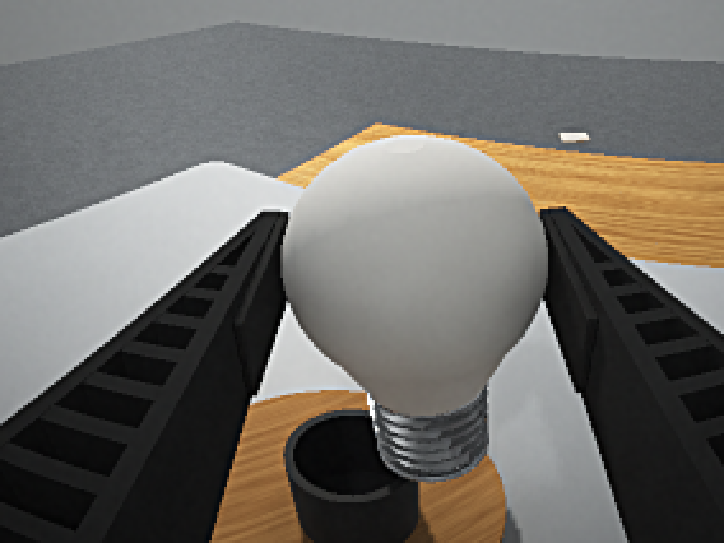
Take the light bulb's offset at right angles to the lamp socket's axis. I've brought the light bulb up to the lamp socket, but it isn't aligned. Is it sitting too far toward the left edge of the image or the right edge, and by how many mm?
The right edge, 19.1 mm

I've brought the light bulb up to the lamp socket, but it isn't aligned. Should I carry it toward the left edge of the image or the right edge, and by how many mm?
The left edge, 19.1 mm

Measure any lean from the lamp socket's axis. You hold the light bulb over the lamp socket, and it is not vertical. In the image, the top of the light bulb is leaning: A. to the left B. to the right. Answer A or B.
A
